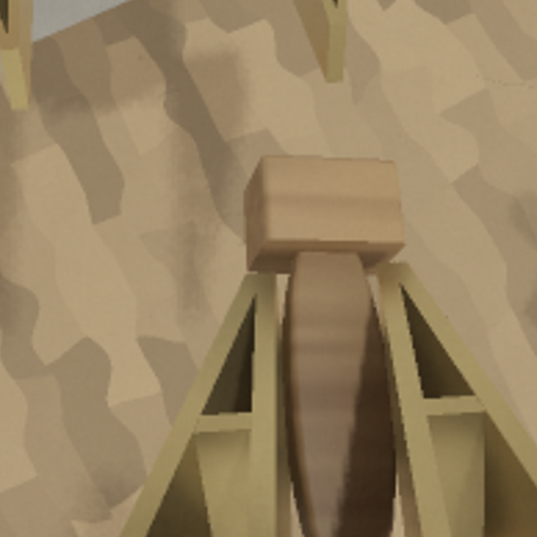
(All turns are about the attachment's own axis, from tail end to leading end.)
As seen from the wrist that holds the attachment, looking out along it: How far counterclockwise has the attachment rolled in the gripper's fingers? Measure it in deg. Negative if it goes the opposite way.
-17.5
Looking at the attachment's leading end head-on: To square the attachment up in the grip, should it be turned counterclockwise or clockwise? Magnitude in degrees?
Clockwise, 17.5°
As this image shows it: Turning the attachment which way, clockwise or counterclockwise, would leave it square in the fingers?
Counterclockwise
